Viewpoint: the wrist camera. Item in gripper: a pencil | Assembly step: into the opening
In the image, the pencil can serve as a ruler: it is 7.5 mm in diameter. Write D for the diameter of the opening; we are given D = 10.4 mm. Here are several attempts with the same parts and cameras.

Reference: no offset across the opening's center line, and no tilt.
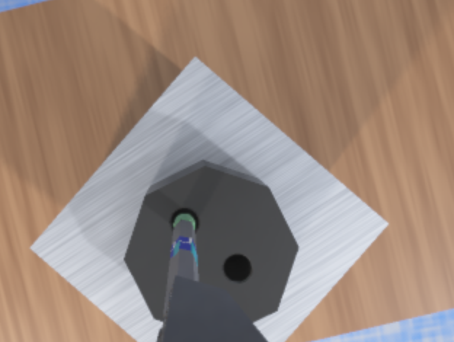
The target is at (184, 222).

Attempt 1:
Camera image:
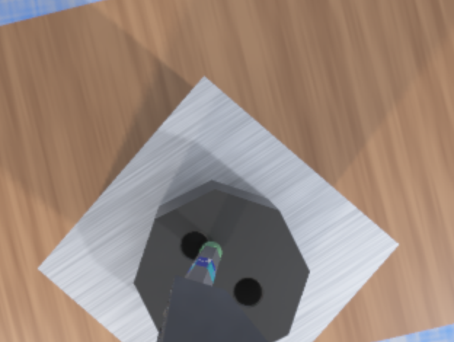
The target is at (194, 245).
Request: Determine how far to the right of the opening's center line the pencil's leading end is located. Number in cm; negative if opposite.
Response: 0.60
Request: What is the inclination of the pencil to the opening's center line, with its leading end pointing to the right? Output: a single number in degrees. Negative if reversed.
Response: 6
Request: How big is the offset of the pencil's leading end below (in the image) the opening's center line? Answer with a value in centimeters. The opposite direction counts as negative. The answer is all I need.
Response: 0.17
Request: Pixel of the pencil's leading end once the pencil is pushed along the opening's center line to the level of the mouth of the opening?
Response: (211, 250)
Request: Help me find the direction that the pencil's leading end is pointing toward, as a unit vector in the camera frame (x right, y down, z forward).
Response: [0.12, 0.09, 0.99]

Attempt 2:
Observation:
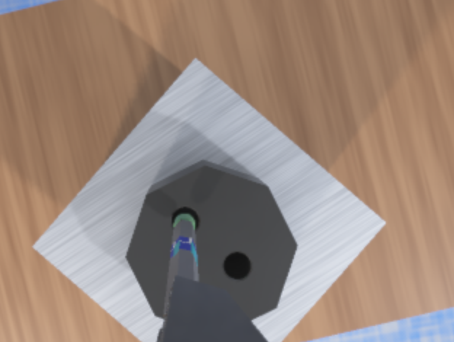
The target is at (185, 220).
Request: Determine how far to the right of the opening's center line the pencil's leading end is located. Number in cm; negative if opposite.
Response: -0.02
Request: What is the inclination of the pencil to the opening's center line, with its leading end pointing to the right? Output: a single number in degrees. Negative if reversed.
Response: 0
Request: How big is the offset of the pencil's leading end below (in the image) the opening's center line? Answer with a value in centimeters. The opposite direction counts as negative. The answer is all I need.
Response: -0.01
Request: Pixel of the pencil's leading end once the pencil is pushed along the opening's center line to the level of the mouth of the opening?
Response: (184, 220)
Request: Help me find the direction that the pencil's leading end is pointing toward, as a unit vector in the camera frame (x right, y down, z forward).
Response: [0.02, -0.02, 1.00]

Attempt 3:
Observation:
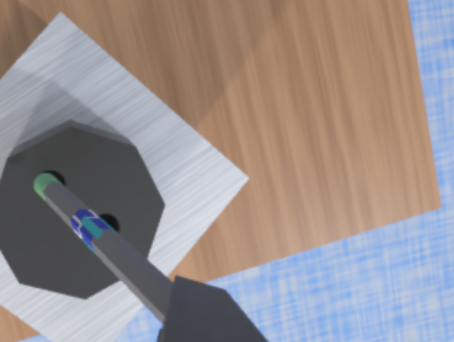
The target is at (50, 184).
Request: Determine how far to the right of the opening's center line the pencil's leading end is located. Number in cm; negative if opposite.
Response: -0.19
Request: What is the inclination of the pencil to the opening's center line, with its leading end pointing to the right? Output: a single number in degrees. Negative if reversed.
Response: -17
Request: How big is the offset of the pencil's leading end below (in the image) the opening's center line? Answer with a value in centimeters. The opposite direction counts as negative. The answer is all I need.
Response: -0.26
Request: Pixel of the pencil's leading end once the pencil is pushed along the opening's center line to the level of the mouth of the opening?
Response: (44, 177)
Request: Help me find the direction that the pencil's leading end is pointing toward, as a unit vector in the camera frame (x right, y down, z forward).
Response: [-0.49, -0.19, 0.85]

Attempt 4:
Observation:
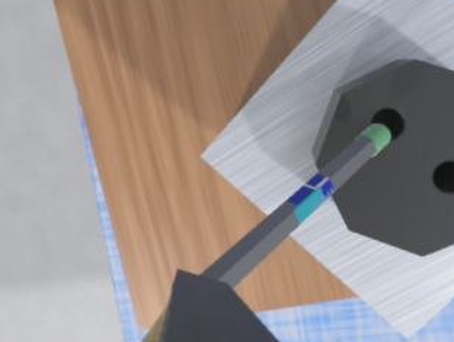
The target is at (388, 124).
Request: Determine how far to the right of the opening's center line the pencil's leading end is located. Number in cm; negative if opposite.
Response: -0.38
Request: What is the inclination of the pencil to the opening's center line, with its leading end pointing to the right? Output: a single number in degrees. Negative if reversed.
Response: 30
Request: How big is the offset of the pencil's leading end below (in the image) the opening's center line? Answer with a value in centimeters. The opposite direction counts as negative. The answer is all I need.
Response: 0.21
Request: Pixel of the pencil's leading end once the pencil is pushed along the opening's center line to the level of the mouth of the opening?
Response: (375, 130)
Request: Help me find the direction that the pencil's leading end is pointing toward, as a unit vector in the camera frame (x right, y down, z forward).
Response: [0.65, -0.36, 0.67]

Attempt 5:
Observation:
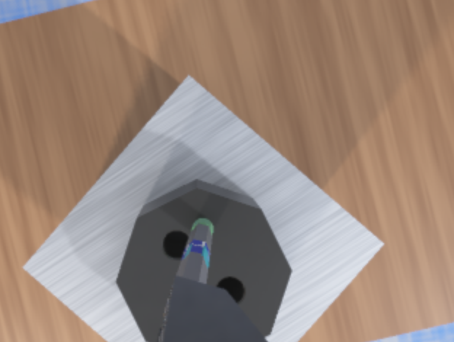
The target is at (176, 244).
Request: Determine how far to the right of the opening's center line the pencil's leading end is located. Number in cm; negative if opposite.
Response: 0.95
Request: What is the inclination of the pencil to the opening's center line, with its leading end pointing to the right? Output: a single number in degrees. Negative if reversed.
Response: 4
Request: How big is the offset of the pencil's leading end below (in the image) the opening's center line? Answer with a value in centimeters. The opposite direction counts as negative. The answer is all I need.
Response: -0.63
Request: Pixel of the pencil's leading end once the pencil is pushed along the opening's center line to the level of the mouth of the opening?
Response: (203, 227)
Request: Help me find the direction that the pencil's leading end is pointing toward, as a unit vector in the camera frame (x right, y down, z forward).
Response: [0.09, 0.00, 1.00]

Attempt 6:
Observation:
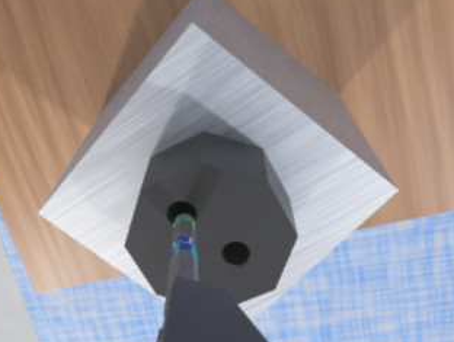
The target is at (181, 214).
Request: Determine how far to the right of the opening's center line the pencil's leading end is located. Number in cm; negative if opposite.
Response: 0.14
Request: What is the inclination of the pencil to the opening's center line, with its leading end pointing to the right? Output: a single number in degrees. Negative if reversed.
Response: -1
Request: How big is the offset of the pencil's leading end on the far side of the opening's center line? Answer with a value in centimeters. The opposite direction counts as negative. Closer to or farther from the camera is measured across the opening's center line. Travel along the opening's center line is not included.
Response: 0.29
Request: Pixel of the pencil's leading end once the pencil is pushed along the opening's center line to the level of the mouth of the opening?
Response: (184, 221)
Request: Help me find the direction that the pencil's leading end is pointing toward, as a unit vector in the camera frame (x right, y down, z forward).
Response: [0.02, -0.02, 1.00]

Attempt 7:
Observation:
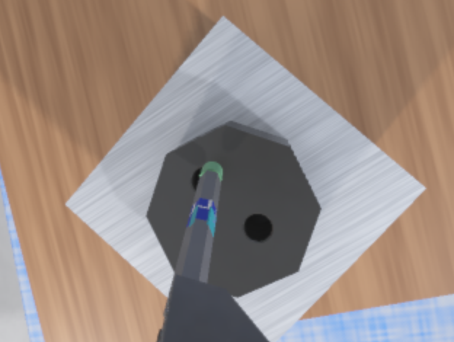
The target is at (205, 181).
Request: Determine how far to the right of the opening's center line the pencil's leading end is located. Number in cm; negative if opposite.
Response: 0.32
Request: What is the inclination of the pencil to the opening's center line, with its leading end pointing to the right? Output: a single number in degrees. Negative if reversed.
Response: -2
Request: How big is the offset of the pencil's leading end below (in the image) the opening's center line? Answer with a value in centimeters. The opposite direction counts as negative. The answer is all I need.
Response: -0.48
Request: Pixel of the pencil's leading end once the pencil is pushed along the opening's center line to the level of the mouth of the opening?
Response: (213, 168)
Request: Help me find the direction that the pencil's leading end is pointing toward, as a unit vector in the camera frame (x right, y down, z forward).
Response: [0.12, -0.22, 0.97]
